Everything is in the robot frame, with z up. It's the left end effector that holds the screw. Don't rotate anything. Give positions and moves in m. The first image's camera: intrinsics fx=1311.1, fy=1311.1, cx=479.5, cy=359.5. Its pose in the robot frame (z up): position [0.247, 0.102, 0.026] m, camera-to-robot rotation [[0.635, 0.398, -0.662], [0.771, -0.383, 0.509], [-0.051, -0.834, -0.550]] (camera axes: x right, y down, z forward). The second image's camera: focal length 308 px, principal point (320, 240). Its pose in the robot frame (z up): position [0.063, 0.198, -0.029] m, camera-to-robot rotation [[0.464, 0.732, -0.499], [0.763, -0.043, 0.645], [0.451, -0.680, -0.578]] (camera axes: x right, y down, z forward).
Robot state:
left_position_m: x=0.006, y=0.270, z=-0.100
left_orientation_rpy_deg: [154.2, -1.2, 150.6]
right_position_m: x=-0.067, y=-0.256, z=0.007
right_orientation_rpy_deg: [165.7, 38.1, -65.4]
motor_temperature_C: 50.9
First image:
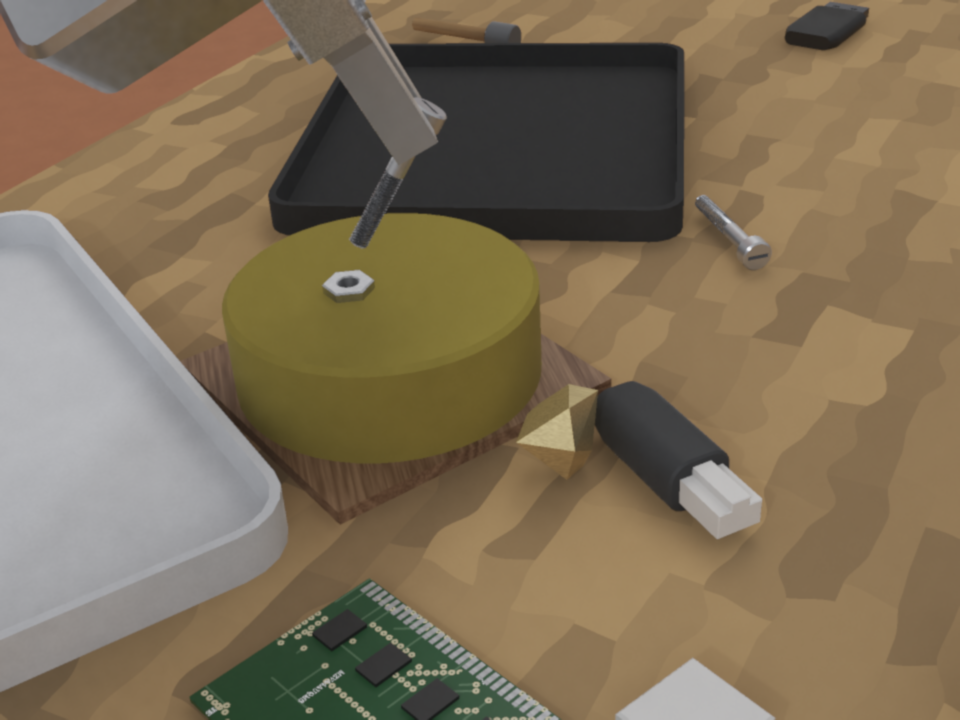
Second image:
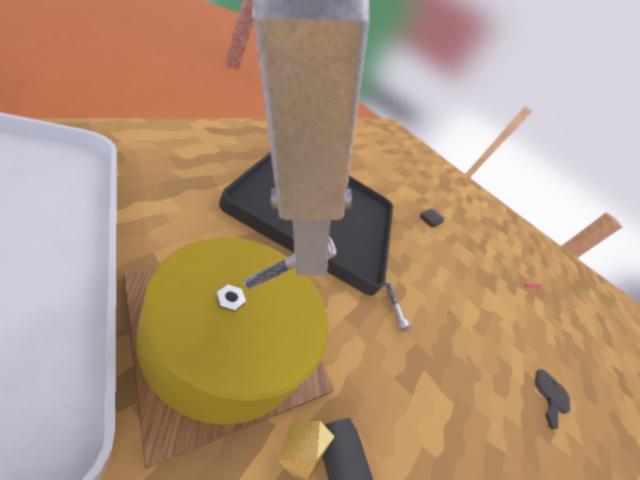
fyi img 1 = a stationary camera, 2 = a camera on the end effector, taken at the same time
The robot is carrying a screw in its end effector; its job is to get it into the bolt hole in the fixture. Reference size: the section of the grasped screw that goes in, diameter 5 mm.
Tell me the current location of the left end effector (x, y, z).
x=0.006, y=0.270, z=-0.100
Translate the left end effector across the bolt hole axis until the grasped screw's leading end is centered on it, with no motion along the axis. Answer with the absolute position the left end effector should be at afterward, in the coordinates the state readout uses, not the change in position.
x=0.004, y=0.267, z=-0.100
